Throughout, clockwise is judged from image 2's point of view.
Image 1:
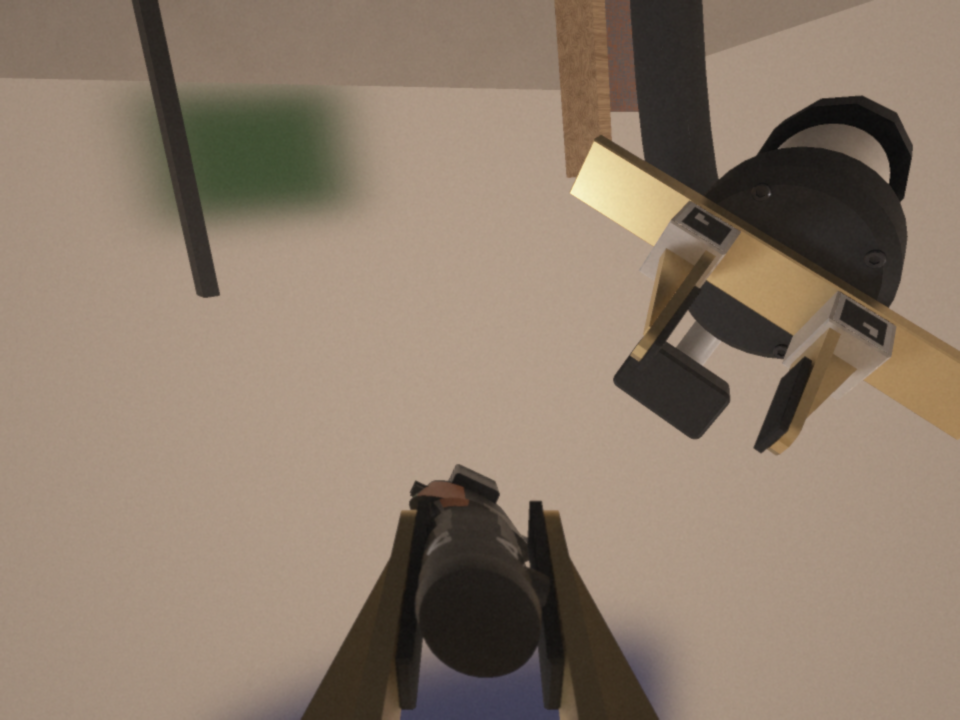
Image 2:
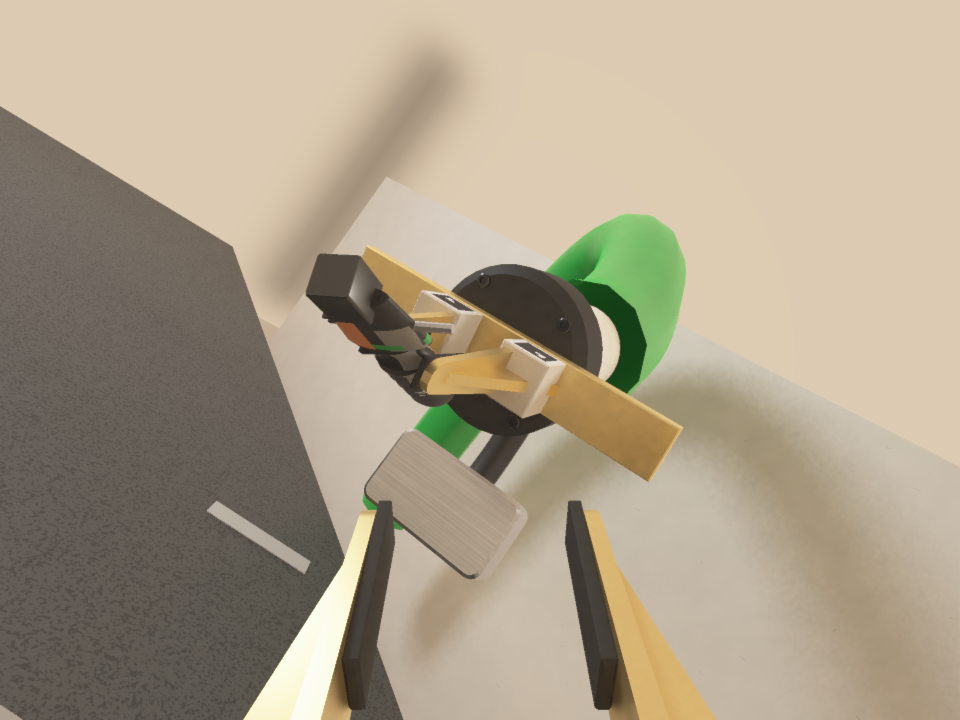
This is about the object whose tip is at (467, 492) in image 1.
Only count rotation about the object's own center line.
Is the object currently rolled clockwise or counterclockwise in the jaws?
Counterclockwise
